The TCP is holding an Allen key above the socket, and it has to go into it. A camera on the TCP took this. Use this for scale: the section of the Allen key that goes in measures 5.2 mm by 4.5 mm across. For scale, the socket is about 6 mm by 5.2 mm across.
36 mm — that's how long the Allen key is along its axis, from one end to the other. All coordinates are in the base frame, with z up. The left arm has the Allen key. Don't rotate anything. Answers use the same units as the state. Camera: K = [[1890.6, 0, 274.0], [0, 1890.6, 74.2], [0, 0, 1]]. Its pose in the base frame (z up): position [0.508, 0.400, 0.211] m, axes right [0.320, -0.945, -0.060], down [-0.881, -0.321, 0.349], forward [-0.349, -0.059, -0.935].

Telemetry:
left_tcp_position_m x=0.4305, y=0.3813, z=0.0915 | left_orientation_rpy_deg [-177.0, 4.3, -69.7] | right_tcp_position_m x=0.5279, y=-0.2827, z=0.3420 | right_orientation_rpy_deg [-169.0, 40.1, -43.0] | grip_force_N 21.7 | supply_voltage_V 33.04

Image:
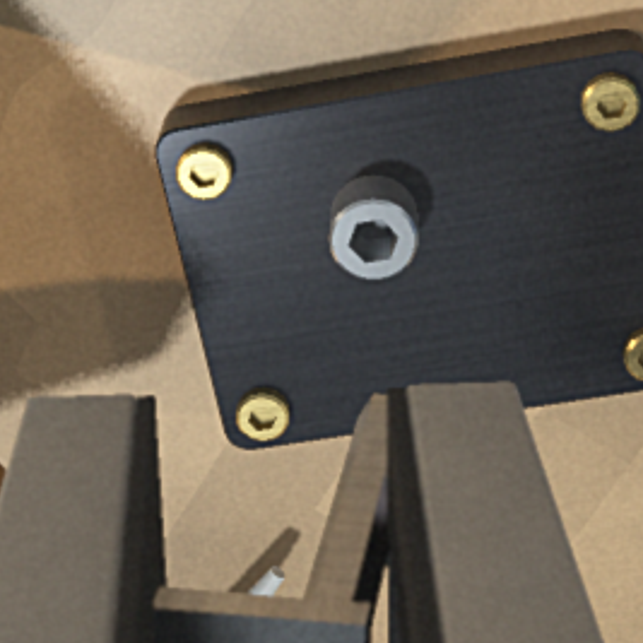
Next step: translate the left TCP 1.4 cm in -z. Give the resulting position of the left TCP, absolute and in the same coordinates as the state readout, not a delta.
x=0.4305, y=0.3813, z=0.0775
